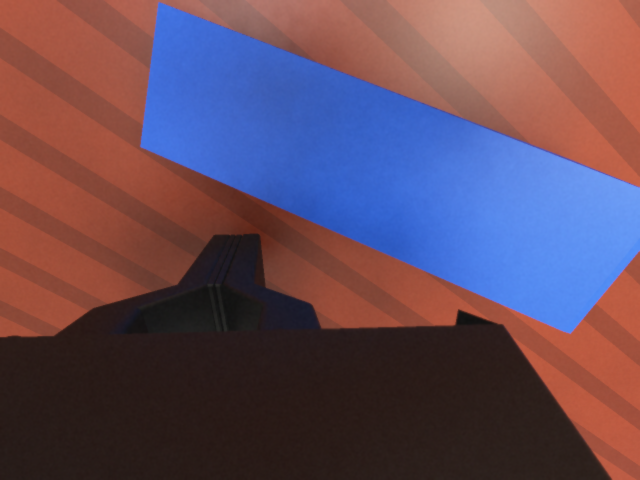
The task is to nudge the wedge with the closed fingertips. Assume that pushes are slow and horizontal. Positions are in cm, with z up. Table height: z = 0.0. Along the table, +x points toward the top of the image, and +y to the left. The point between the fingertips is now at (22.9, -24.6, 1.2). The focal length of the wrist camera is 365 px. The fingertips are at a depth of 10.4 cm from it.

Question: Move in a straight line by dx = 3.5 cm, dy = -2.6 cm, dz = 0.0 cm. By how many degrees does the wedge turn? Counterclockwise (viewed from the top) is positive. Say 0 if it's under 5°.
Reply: -31

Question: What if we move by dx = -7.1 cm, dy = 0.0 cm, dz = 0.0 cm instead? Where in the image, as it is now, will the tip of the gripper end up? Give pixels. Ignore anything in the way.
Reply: (259, 431)
